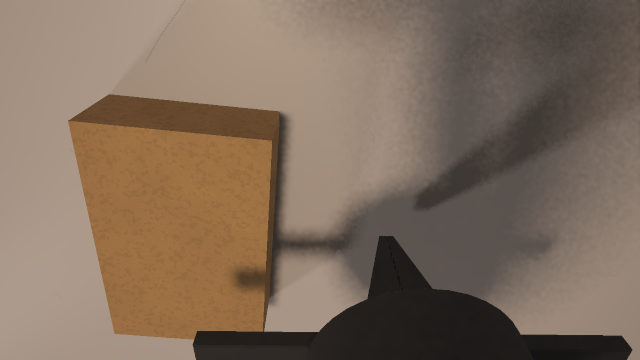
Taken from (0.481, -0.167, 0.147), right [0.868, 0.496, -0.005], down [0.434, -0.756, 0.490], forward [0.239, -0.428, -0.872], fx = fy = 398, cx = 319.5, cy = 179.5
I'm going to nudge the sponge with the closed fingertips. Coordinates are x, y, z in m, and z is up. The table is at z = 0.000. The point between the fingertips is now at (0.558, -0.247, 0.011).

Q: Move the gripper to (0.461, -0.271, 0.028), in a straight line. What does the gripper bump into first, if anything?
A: The sponge
